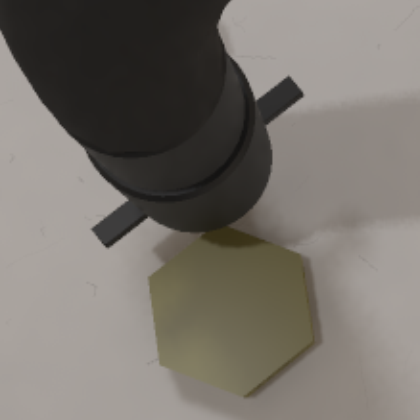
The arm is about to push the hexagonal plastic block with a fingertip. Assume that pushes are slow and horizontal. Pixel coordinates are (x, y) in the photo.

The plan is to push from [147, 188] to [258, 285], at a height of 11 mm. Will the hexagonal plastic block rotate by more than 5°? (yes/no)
yes
